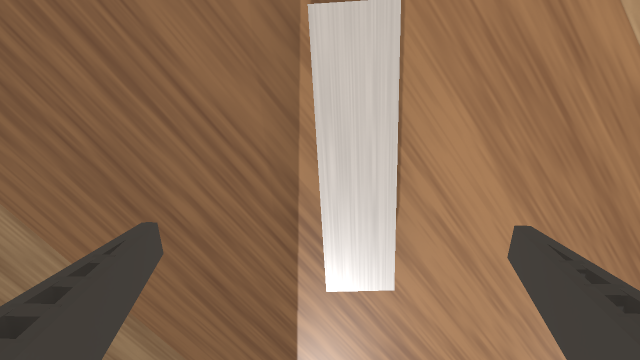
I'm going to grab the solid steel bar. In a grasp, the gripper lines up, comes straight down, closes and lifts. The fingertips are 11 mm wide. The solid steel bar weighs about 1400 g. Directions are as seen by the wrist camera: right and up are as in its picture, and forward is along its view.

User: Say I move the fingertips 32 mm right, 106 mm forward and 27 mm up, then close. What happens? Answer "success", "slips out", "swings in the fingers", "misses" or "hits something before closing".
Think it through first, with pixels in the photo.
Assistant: Open fingertips: (295, 161) and (475, 162)
Their height above the table: 16 mm
Way in: clear.
The fingers overlap it by 9 mm from their tips.
Width at the pads: 42 mm
Once gripped, the pads press on it head-on.
Weight: about 1400 g
Center of mass: (356, 160), 1 mm horizontally from the middle of where it's gripped
The pads can hold that.
Answer: success

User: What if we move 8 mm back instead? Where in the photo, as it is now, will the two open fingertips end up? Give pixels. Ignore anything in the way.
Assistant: (149, 242) and (524, 246)

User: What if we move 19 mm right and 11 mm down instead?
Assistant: (226, 276) and (578, 281)

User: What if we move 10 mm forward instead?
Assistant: (173, 233) and (494, 236)

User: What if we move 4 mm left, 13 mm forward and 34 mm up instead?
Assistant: (165, 126) and (477, 126)
